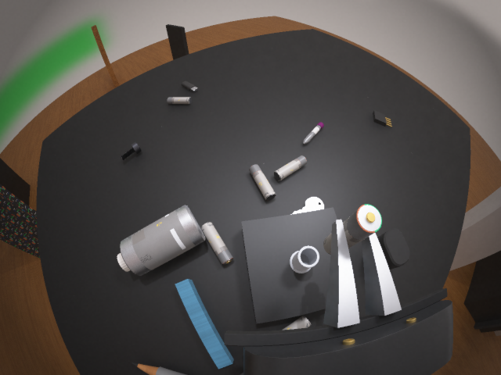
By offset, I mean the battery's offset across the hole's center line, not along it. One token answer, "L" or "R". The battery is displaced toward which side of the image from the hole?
R

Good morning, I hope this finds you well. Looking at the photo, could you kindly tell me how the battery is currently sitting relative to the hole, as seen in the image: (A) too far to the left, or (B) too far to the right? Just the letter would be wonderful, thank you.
B

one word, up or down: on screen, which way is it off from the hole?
down

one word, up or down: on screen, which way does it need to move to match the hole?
up
